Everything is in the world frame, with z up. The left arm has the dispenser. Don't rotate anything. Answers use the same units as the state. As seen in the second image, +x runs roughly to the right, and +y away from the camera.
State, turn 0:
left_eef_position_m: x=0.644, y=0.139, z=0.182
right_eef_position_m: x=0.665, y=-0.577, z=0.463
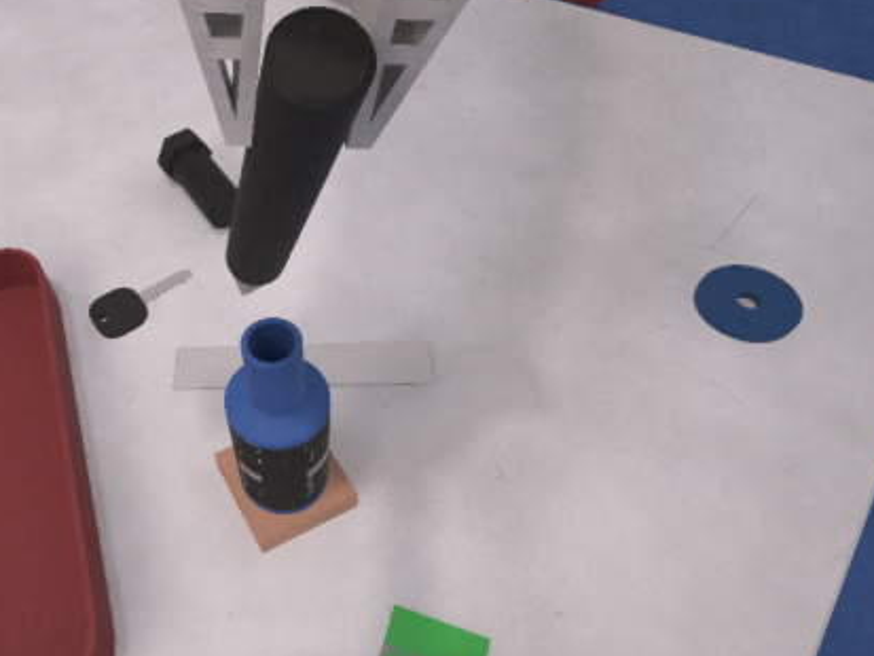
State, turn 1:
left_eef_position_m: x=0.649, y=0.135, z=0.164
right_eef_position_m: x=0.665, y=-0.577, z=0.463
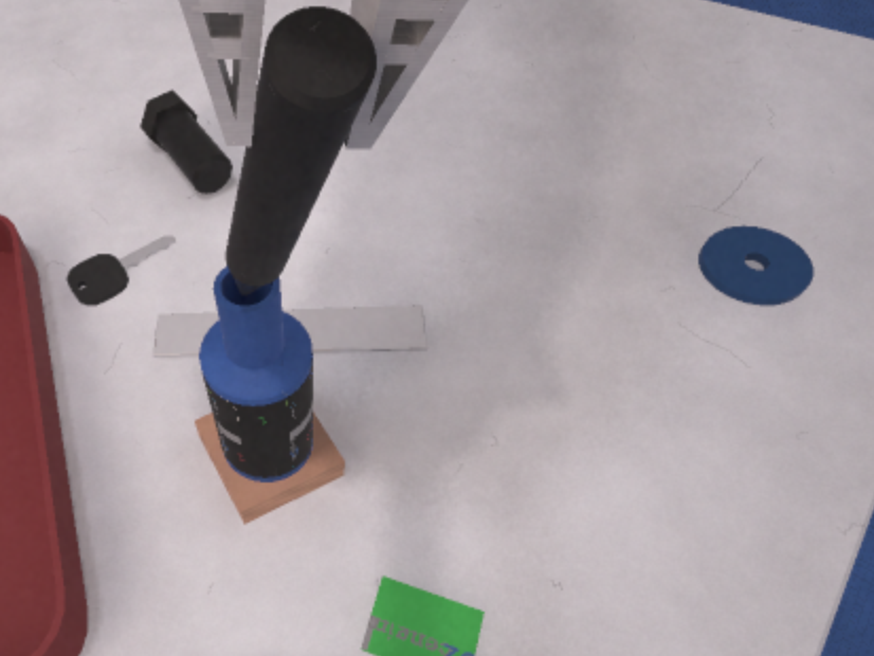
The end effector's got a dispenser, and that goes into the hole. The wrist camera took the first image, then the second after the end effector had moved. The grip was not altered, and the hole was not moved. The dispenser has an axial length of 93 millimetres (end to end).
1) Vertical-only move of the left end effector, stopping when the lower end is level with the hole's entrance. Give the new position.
x=0.649, y=0.135, z=0.163
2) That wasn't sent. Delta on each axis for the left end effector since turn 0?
x=0.005, y=-0.004, z=-0.018
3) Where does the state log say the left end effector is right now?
x=0.649, y=0.135, z=0.164
